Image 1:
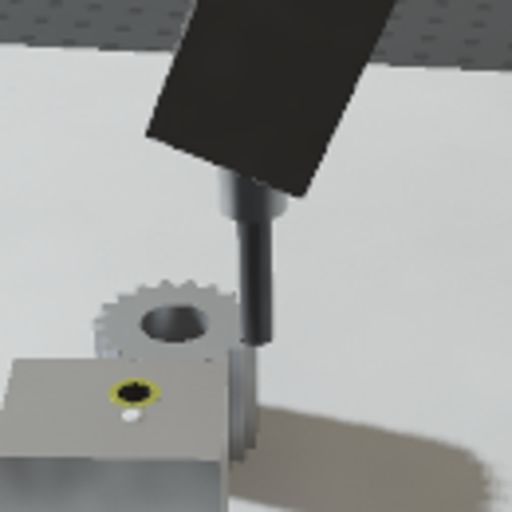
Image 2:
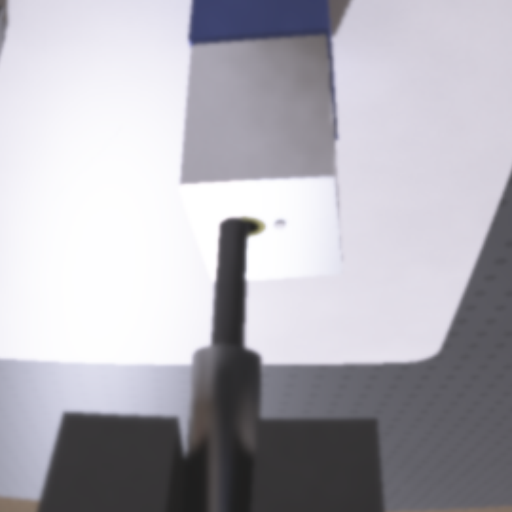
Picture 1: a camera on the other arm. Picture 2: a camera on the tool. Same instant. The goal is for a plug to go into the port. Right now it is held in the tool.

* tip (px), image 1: (257, 340)
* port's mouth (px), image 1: (134, 393)
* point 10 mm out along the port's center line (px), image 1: (131, 324)
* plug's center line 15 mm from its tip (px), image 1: (254, 229)
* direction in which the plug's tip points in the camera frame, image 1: [0.04, 0.81, 0.59]
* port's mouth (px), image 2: (245, 226)
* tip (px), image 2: (233, 221)
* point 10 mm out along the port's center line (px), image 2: (243, 288)
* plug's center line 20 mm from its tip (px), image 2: (226, 373)
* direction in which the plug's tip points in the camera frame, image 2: [0.00, -0.81, 0.58]
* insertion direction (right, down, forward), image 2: [-0.02, -0.79, 0.61]
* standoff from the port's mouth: 8.6 mm
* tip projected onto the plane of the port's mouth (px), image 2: (235, 164)
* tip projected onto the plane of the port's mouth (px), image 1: (257, 399)

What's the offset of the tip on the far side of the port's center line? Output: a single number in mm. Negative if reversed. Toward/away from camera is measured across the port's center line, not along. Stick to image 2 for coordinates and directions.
-15.2

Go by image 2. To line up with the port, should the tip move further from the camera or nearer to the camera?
further

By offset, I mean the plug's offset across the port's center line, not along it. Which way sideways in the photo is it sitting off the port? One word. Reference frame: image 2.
left

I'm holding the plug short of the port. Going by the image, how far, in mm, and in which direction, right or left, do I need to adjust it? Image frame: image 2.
1.5 mm, right

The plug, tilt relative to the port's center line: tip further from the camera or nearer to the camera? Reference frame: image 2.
nearer
